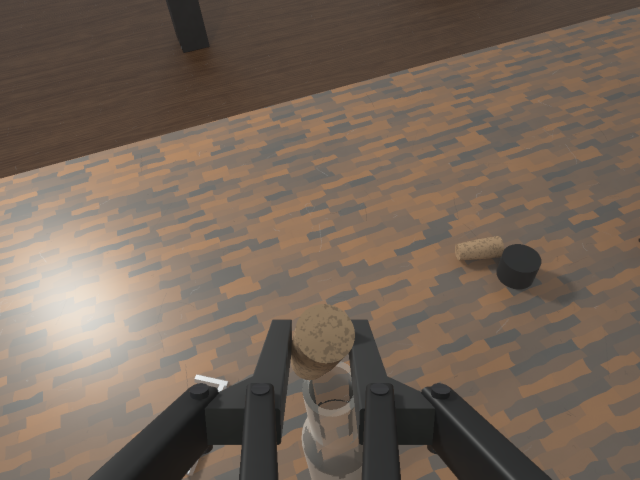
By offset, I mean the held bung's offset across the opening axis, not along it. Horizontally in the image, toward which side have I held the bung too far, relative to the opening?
The left.
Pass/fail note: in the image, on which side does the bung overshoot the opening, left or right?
Left
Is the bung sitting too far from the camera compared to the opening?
Yes
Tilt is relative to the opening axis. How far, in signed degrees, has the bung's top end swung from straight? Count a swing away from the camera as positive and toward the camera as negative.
-15.4°
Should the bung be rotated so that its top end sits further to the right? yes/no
no
